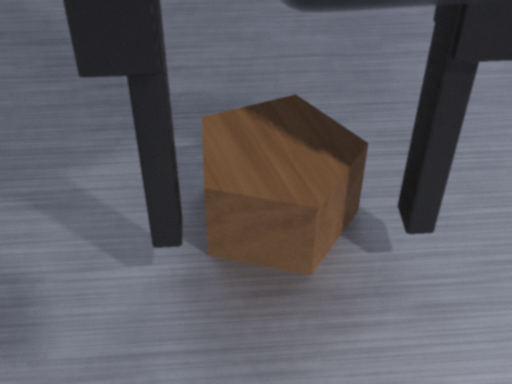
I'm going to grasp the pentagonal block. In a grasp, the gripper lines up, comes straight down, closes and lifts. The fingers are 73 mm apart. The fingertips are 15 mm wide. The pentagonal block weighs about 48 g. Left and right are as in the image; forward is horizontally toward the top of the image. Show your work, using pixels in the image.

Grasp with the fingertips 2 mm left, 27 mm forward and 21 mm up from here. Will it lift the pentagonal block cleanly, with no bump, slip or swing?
Open fingertips: [179, 129] and [393, 119]
Their height above the table: 41 mm
Way in: clear.
Between the pads: nothing. They close 8 mm short of it.
Answer: No.
